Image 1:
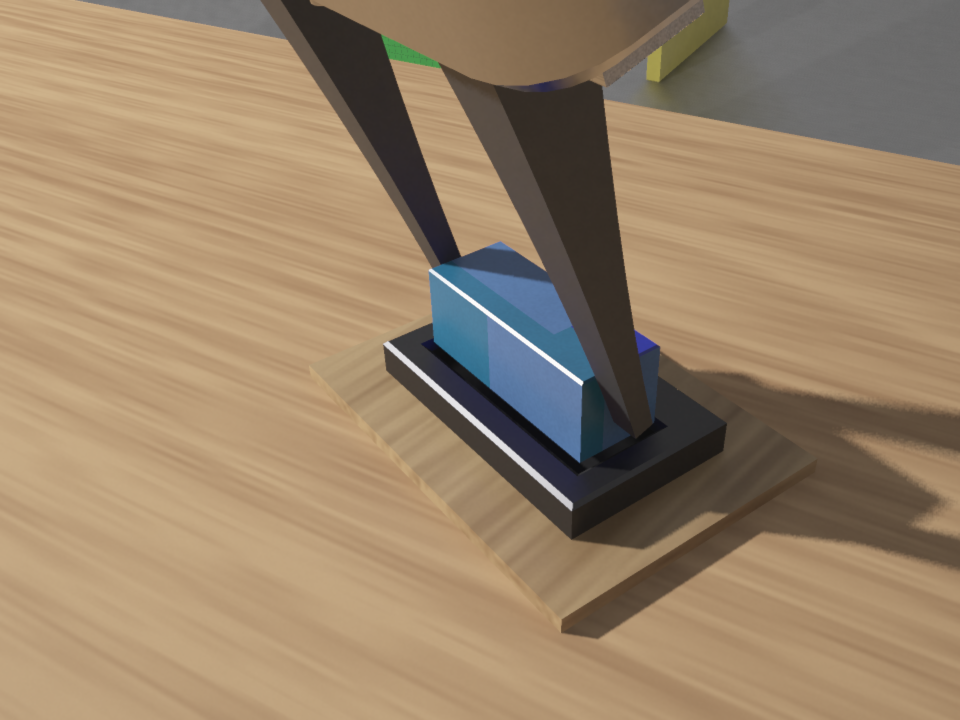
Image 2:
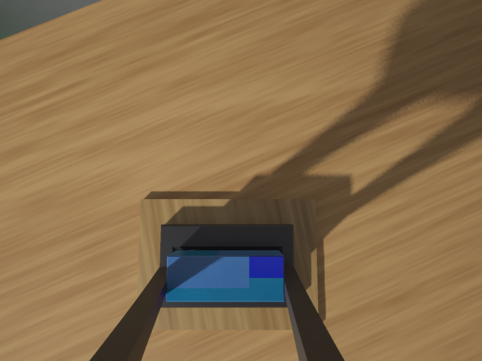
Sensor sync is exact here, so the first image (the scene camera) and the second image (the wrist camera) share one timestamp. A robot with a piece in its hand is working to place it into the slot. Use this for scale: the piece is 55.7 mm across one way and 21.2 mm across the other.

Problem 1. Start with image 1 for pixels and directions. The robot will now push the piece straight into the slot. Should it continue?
Yes. It's lined up and straight, so push it straight in.
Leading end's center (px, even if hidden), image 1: (537, 381)
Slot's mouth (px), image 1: (536, 382)
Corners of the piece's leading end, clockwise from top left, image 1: (437, 343), (502, 314), (650, 423), (580, 462)
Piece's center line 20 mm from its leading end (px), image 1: (537, 310)
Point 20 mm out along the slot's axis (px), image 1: (536, 311)
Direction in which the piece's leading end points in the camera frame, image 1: [0.04, 0.80, 0.60]
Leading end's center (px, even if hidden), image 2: (227, 270)
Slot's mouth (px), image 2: (227, 270)
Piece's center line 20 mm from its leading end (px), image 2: (225, 277)
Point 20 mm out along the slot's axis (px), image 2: (225, 278)
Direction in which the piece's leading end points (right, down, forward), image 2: [0.00, 0.11, 0.99]
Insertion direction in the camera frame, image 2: [0.00, 0.11, 0.99]
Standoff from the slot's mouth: 0 mm
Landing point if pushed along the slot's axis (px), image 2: (227, 270)
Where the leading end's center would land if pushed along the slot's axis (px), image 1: (537, 382)
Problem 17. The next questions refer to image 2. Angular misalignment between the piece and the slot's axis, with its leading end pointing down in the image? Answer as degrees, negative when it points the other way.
0
